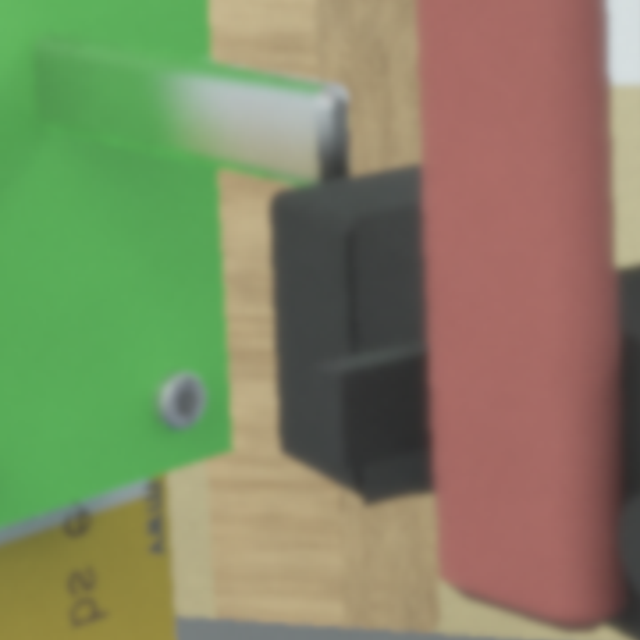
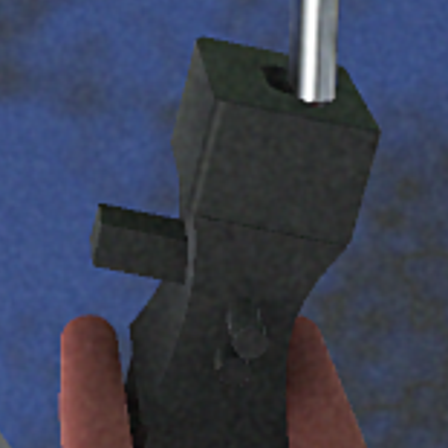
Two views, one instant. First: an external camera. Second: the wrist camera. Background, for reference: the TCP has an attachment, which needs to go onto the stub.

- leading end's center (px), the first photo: [362, 306]
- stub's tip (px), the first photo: [341, 140]
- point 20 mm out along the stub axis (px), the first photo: [566, 187]
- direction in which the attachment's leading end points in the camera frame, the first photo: [-0.51, -0.20, 0.83]
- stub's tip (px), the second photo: [310, 97]
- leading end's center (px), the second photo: [284, 80]
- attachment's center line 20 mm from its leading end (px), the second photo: [227, 299]
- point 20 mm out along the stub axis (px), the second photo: [301, 340]
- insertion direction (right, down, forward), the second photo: [0.00, -0.97, -0.23]
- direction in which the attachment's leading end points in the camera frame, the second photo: [0.21, -0.94, -0.25]
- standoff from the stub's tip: 2 mm
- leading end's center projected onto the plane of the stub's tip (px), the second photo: [285, 60]
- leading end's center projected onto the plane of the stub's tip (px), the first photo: [344, 301]
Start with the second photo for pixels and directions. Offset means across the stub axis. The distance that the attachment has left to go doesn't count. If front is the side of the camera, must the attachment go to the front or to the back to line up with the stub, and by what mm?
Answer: To the front, 11 mm.
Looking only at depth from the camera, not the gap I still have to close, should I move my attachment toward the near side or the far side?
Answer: Toward the near side.
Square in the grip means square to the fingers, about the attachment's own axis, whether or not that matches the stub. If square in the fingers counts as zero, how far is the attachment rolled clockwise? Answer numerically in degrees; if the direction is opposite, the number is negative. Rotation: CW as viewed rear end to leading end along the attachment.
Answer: -1
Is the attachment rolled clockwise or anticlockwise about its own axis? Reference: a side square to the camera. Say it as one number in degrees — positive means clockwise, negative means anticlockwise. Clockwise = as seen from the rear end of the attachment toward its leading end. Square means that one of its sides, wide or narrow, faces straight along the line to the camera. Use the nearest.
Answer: 12
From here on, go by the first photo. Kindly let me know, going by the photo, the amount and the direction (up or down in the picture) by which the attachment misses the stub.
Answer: Down, 10 mm
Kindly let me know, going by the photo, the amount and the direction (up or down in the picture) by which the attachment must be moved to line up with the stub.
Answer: Up, 10 mm
